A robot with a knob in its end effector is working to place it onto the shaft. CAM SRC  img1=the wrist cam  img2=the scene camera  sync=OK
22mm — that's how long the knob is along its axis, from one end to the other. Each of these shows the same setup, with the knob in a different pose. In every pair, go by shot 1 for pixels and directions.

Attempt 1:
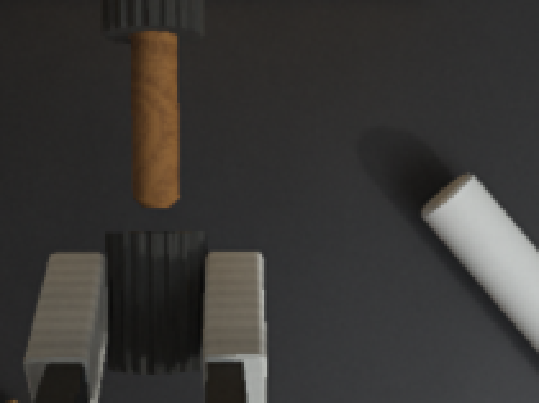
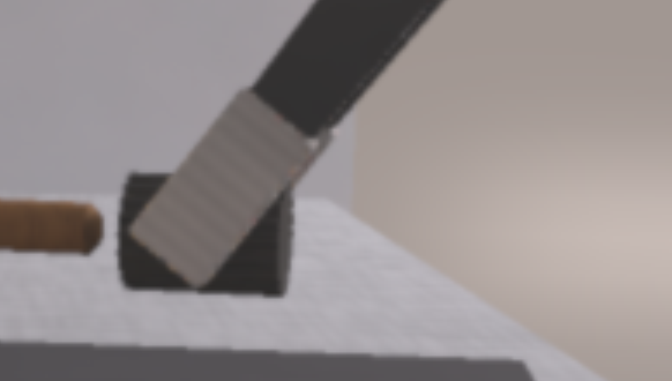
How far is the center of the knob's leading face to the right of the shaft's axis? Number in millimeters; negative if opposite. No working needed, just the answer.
0.0

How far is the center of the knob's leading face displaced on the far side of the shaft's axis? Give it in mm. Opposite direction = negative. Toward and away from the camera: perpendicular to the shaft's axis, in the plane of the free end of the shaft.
0.0

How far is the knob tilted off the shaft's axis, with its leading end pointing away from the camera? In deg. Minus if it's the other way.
0

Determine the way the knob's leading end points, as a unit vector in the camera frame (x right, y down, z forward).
[-0.01, -1.00, -0.06]

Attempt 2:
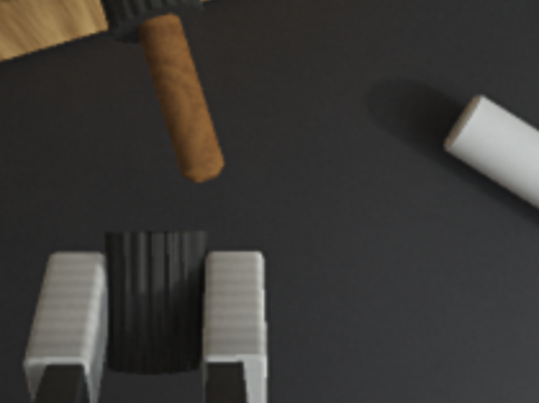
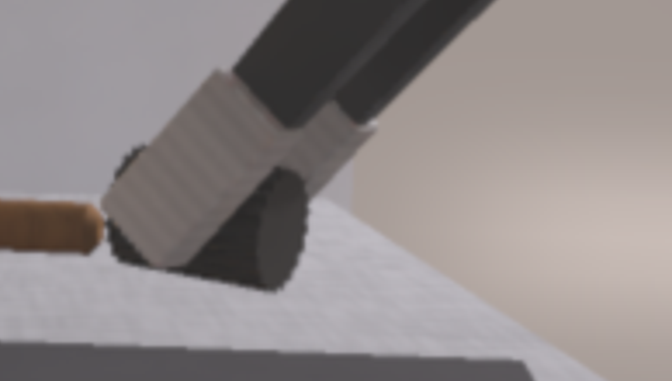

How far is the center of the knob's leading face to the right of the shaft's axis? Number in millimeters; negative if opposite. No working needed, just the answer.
-10.5

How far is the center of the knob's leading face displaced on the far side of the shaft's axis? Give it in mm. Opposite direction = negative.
-4.3

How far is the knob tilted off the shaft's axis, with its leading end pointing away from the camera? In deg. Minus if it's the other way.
-6

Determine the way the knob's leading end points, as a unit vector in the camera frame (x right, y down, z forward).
[-0.01, -1.00, -0.06]
